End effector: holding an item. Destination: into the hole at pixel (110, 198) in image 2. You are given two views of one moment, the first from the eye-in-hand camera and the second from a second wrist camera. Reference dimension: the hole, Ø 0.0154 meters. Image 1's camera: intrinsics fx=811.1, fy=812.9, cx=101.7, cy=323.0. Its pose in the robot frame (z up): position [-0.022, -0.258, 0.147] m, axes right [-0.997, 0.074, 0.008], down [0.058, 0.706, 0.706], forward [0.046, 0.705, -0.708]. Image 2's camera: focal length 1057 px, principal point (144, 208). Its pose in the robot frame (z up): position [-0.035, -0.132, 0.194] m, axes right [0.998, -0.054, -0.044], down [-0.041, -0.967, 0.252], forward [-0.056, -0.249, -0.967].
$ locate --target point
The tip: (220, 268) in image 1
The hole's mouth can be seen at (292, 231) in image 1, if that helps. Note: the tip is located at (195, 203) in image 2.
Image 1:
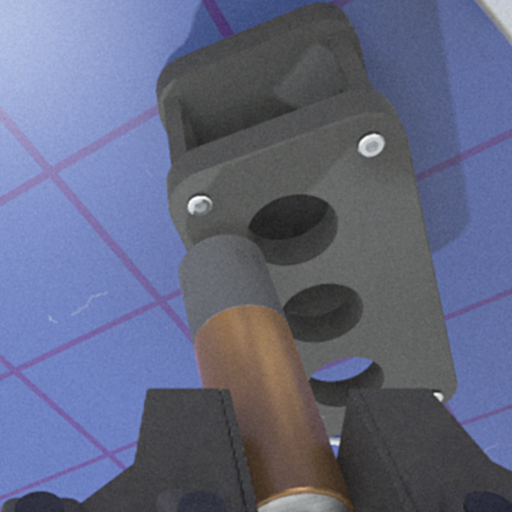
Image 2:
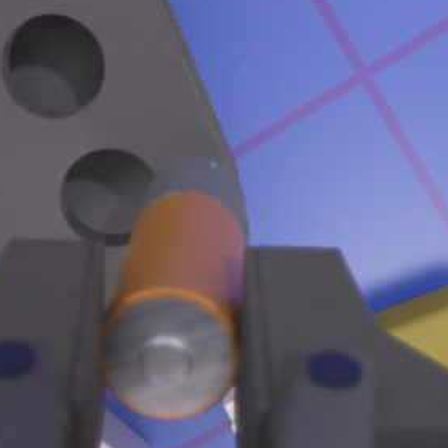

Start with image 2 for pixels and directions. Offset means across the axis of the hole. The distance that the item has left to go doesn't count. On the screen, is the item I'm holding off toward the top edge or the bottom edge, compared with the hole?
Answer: top
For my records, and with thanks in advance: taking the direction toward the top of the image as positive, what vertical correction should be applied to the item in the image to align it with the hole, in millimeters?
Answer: -1.4 mm
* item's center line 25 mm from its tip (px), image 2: (184, 266)
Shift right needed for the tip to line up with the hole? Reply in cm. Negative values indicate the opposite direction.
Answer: -1.28
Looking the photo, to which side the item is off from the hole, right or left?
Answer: Right
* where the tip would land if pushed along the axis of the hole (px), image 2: (195, 190)
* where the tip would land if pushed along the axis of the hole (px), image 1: (215, 239)
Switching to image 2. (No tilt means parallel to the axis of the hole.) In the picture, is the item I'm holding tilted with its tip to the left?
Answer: No
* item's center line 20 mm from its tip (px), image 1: (245, 352)
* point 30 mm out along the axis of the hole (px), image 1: (328, 362)
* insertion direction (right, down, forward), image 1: [-0.01, -0.71, 0.71]
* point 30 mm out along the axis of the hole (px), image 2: (92, 257)
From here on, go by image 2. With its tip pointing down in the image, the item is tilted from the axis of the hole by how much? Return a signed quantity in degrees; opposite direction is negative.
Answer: -3
